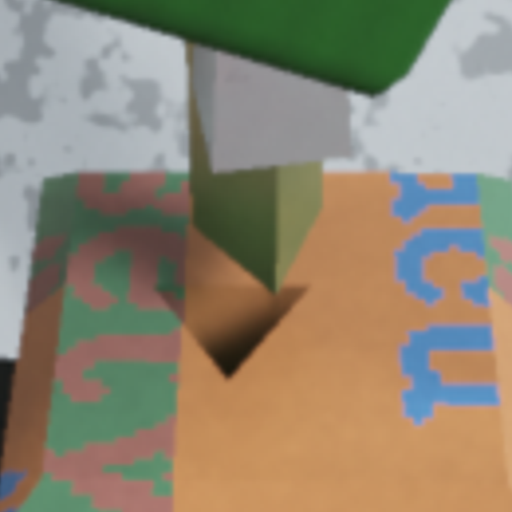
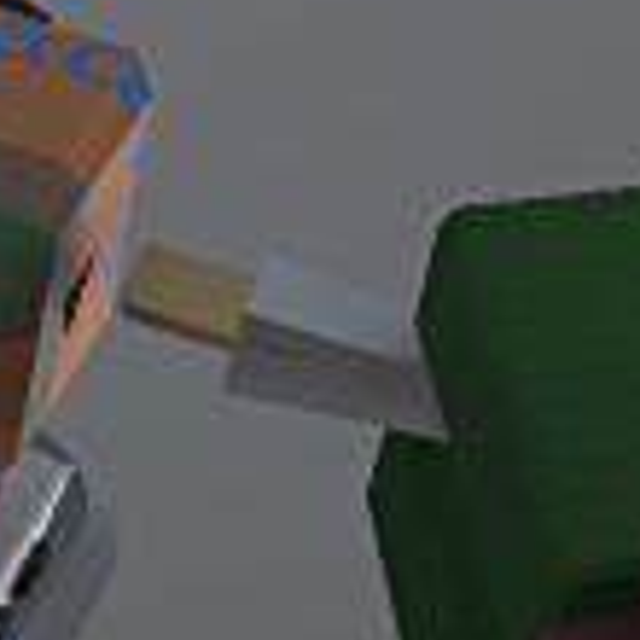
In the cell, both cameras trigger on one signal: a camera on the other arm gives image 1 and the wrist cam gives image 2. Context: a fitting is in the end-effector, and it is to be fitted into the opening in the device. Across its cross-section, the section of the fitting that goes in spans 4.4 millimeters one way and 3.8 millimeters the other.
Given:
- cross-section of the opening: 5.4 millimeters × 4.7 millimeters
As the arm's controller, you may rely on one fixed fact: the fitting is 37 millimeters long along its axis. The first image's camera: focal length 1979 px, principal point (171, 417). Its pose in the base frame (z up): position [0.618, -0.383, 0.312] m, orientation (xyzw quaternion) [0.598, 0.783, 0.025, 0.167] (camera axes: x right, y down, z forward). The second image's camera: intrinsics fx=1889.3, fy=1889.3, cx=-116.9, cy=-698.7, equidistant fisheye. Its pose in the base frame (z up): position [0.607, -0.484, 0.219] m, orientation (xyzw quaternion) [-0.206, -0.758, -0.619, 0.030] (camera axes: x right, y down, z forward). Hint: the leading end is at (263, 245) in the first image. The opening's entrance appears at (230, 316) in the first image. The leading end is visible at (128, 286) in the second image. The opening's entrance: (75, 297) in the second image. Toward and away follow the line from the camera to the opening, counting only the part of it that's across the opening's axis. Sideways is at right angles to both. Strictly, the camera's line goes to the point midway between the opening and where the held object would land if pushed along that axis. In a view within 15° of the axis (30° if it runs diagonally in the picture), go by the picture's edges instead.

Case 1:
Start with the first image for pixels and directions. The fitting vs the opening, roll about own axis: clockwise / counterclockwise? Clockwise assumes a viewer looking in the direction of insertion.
Counterclockwise

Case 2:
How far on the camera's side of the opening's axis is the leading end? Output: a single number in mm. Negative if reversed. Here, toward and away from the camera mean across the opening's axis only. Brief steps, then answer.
The first image: leading end at (263, 245), opening at (230, 316)
The second image: leading end at (128, 286), opening at (75, 297)
Let g be the gap along the axis, d the offset away from the first image's camera, and s the offset to the right in the first image
s ≈ 1.1 mm
In the first image it looks 2.3 mm out along the axis: 0.74 g + 0.67 d - 0.01 s = 2.3
In the second image it looks 2.3 mm out along the axis: 0.98 g - 0.12 d + 0.14 s = 2.3
Solving: g = 2.3 mm, d = 0.9 mm
Answer: -0.9
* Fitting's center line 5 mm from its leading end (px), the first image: (263, 126)
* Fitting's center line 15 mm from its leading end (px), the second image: (411, 373)
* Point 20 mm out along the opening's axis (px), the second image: (457, 403)
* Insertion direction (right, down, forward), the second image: [-0.90, -0.15, 0.40]
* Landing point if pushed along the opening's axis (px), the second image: (85, 272)
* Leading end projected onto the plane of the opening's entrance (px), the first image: (262, 298)
